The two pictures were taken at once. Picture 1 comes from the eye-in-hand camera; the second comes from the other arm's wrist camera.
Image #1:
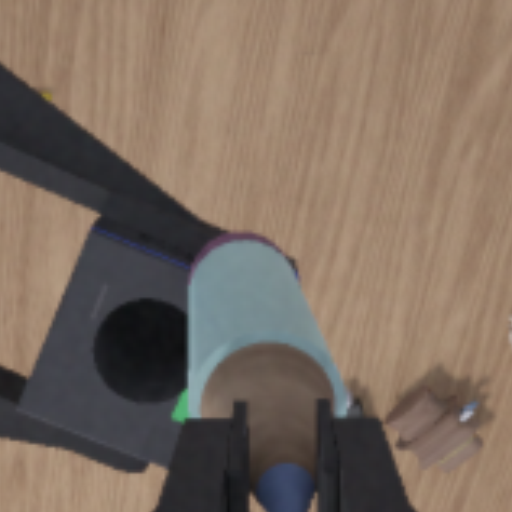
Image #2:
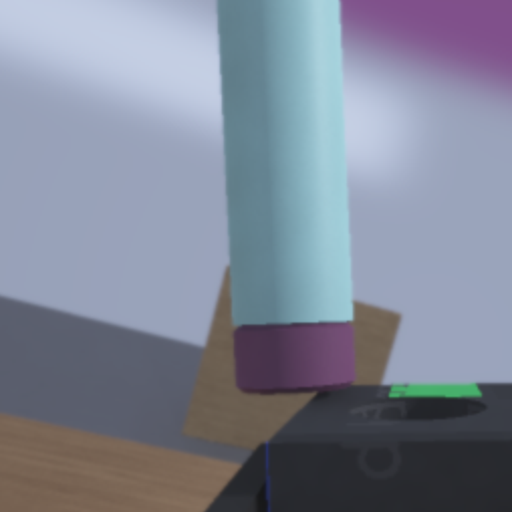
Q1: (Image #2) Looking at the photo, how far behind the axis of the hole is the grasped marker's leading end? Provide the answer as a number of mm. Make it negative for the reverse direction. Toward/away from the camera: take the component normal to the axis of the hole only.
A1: 13
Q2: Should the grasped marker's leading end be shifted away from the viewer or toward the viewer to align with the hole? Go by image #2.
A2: toward
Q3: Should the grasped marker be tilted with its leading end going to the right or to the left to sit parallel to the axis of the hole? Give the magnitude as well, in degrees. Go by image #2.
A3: 1° left
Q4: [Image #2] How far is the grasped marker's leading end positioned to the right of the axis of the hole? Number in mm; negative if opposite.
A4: -18
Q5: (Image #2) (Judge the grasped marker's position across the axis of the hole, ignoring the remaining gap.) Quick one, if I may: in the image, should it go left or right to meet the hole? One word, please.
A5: right
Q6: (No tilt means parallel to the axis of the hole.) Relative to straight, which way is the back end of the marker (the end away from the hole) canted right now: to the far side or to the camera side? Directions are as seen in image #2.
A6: Far side
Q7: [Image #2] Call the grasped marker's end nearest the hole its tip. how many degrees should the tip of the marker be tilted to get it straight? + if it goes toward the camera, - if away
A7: -3°
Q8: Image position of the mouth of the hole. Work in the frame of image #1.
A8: [148, 351]
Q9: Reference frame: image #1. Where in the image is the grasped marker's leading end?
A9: [241, 281]
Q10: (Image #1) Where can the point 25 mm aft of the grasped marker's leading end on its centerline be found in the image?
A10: [248, 314]
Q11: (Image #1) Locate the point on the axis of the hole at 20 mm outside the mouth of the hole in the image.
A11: [136, 385]
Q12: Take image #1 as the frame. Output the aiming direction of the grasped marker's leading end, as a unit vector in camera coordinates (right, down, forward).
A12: [-0.08, -0.18, 0.98]
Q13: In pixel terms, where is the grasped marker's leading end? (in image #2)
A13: [296, 388]
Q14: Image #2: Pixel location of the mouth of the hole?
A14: [416, 406]
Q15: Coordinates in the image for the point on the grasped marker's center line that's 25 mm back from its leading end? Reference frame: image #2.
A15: [289, 231]
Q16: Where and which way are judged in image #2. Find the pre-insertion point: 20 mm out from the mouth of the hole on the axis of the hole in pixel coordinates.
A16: [415, 267]
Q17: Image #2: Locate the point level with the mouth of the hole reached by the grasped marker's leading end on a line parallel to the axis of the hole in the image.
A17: [297, 397]
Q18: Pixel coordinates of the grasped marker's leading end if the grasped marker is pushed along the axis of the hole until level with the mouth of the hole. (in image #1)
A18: [241, 279]
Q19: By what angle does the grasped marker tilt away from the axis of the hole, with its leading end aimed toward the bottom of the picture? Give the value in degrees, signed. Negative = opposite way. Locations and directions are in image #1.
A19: 0
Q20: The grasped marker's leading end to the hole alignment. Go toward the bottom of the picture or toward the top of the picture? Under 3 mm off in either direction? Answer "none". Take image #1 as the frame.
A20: down
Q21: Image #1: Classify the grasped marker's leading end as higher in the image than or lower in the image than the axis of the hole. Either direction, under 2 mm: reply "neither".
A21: higher
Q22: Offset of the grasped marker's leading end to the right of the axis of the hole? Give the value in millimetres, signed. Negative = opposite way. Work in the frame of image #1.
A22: 17
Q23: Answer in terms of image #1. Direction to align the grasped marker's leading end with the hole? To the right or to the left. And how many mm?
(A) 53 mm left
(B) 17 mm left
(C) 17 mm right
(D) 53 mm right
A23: B
